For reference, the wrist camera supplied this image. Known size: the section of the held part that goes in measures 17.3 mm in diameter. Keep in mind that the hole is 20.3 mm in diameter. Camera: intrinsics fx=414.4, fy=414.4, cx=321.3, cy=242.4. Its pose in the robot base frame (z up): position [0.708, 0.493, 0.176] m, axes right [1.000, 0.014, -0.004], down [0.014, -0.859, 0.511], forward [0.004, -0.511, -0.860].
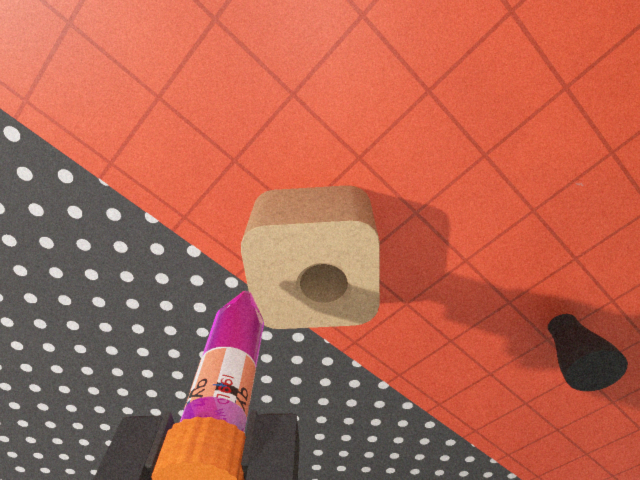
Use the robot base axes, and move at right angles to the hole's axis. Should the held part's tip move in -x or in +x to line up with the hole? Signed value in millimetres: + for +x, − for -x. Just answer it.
30.1
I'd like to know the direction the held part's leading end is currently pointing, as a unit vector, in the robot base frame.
[0.00, 0.00, -1.00]
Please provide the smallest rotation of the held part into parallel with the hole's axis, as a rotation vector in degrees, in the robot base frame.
[0, 0, 0]
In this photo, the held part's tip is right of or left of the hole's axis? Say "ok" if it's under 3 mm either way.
Left
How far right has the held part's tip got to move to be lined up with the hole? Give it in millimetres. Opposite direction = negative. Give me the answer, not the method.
30.5
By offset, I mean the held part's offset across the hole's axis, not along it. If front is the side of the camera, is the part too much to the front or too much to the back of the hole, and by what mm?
Too much to the front, 0.9 mm.
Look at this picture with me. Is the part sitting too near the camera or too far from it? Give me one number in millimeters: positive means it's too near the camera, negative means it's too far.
+0.9 mm
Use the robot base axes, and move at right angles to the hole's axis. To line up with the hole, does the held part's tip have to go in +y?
No
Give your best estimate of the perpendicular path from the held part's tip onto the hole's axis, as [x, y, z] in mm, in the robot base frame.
[30.1, -4.8, 0.0]
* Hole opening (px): x=323, y=286
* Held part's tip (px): x=246, y=295
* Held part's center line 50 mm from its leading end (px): x=218, y=403
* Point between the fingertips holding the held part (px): x=214, y=425
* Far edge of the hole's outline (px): x=320, y=305
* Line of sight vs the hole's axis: 37°
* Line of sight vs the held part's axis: 39°
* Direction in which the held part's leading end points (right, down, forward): [0.00, -0.51, 0.86]
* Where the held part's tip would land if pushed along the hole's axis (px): x=251, y=276
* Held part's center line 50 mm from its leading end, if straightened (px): x=218, y=403
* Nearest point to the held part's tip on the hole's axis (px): x=323, y=305
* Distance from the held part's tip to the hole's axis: 30.5 mm
